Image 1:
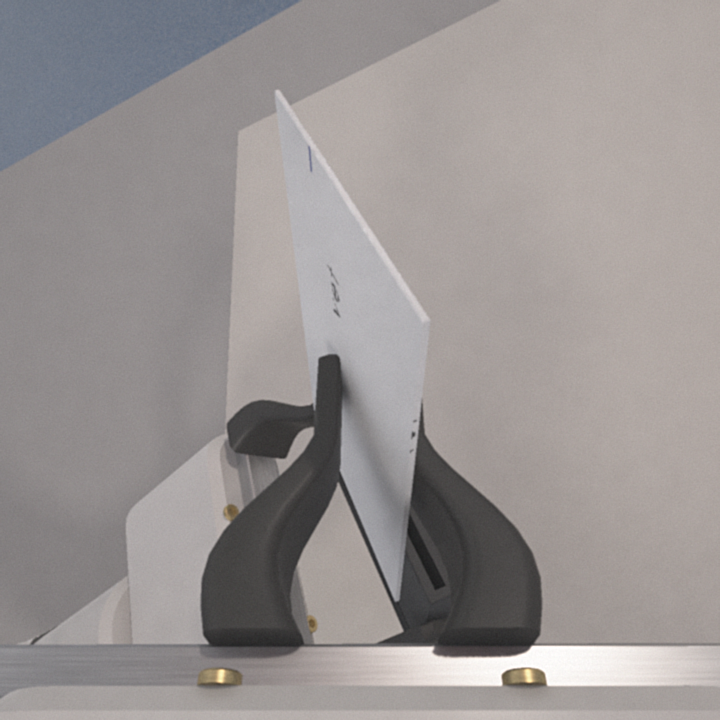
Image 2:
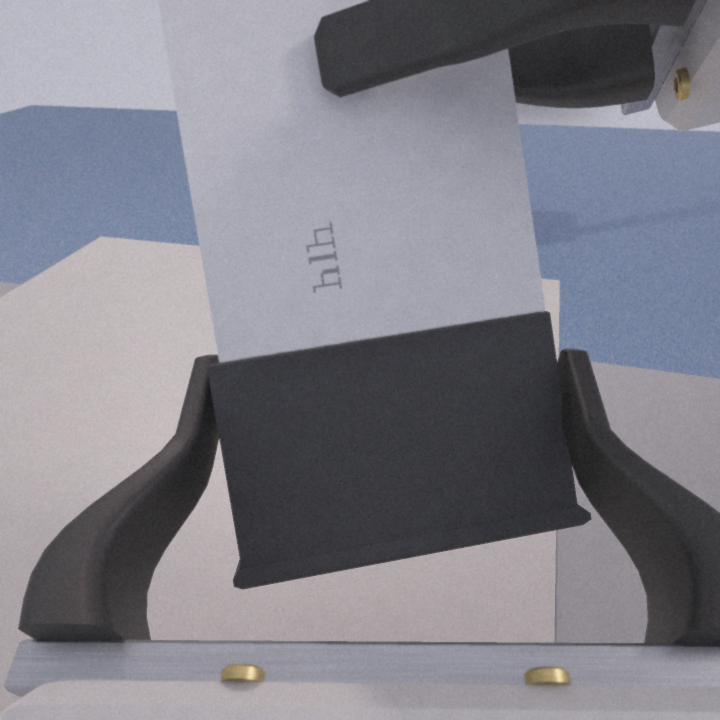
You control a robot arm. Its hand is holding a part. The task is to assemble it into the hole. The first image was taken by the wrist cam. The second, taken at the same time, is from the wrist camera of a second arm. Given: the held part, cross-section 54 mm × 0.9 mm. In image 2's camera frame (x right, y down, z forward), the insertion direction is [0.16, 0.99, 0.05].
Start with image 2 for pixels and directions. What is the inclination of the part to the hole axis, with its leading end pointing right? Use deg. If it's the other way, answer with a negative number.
0
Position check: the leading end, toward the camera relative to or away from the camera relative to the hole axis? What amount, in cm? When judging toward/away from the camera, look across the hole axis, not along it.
toward, 0.93 cm
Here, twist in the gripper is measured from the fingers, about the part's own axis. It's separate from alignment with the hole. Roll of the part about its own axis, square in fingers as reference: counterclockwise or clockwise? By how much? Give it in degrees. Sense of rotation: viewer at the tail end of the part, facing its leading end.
counterclockwise, 22°
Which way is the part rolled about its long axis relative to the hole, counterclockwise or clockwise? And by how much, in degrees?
clockwise, 1°
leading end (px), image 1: (351, 493)
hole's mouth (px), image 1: (387, 481)
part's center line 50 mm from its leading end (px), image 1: (344, 359)
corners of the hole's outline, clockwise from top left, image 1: (340, 398), (349, 395), (446, 585), (435, 590)
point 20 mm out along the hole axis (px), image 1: (389, 436)
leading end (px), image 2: (384, 336)
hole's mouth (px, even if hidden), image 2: (379, 337)
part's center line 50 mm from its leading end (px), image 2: (336, 26)
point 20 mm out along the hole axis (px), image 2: (362, 226)
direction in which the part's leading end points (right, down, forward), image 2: [0.16, 0.99, 0.05]
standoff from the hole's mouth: 0.01 cm
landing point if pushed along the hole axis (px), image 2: (384, 337)
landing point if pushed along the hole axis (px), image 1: (351, 494)
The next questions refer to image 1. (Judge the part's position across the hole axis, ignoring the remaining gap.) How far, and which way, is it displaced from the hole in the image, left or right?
8.7 mm left
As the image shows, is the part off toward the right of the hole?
No
